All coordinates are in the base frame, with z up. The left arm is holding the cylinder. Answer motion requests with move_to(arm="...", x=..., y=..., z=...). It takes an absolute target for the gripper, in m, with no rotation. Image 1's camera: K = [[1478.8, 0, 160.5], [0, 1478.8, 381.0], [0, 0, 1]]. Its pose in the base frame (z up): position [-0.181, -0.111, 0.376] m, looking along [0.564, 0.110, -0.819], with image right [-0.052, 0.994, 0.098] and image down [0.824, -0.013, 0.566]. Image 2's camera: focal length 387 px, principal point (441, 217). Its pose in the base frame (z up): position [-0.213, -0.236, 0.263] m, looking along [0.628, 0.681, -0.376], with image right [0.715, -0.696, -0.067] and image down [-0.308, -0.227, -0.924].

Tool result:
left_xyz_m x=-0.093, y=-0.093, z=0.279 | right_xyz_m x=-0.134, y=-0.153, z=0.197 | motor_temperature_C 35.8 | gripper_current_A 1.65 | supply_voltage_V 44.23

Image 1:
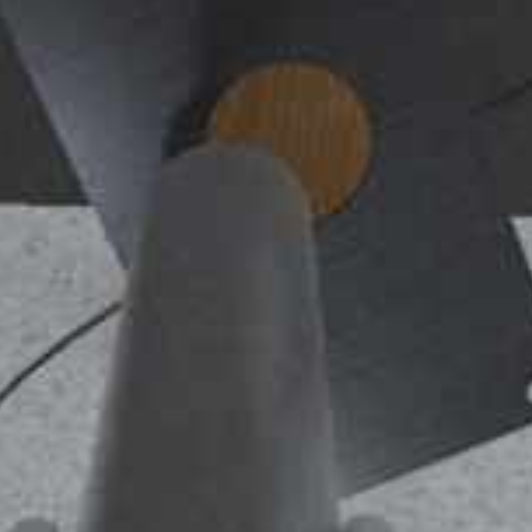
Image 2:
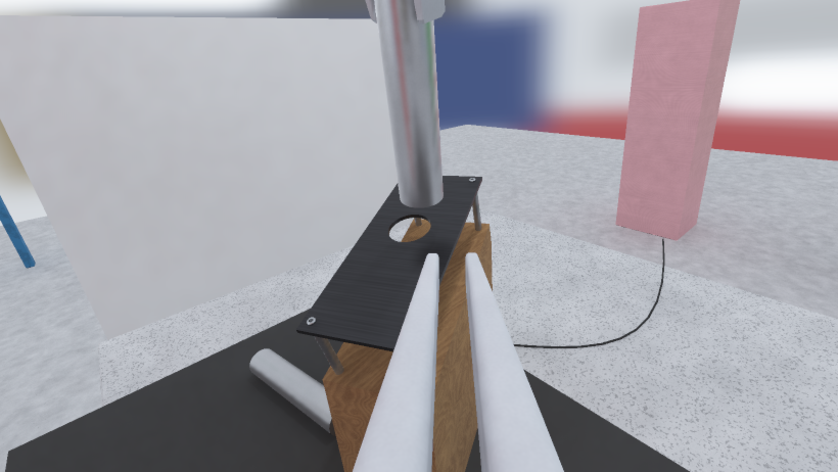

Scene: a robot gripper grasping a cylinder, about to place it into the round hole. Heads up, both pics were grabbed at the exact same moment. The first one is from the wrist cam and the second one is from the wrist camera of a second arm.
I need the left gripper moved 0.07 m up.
move_to(arm="left", x=-0.093, y=-0.093, z=0.349)
